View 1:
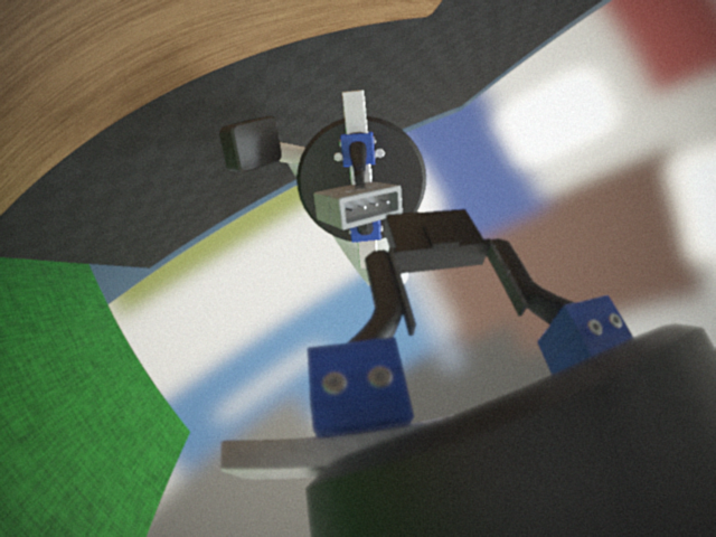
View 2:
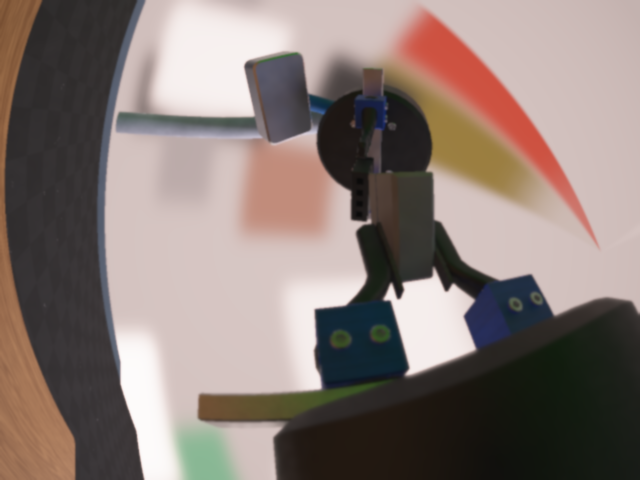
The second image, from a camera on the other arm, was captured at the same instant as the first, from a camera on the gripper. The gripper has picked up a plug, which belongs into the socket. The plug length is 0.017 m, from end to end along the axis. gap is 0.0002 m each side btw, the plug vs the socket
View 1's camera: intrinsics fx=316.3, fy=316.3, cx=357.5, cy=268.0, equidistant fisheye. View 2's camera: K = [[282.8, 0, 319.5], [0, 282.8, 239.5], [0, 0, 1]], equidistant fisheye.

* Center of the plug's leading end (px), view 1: [425, 221]
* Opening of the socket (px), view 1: [373, 206]
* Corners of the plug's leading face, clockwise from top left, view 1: [385, 213], [466, 208], [461, 228], [384, 234]
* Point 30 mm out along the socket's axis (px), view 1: [424, 219]
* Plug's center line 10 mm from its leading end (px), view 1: [435, 241]
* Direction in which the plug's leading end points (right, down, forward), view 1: [-0.14, -0.72, 0.68]
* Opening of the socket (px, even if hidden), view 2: [387, 217]
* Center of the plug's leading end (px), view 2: [359, 198]
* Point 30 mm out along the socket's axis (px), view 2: [366, 208]
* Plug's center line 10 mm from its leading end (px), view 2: [362, 188]
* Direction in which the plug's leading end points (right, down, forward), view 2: [-0.27, 0.62, -0.74]
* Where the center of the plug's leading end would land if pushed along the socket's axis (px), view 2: [383, 205]
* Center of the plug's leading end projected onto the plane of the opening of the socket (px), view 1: [364, 204]
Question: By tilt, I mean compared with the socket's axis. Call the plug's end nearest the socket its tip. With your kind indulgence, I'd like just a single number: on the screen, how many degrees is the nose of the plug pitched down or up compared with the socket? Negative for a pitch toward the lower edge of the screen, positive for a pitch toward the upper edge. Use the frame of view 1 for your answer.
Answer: +31°
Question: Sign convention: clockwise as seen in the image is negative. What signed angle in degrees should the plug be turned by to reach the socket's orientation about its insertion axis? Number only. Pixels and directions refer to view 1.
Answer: -4
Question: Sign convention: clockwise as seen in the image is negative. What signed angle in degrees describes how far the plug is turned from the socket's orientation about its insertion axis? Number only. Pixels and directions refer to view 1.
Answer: 4
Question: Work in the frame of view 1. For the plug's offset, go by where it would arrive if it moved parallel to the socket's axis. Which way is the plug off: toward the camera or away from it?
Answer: Toward the camera, 4.6 mm.
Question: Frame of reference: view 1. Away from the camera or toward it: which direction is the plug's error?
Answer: Toward the camera.
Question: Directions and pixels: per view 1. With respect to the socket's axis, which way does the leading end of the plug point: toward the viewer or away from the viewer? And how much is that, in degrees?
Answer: 16 deg away
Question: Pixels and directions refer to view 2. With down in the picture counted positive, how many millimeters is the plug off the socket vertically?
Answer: -3.4 mm
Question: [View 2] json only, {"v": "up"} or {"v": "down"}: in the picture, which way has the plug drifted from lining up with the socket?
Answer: {"v": "up"}
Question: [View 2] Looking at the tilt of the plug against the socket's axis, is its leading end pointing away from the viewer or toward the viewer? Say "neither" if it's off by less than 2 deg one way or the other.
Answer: Toward
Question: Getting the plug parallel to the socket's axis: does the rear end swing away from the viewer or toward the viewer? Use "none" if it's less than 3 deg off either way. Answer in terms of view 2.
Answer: Toward
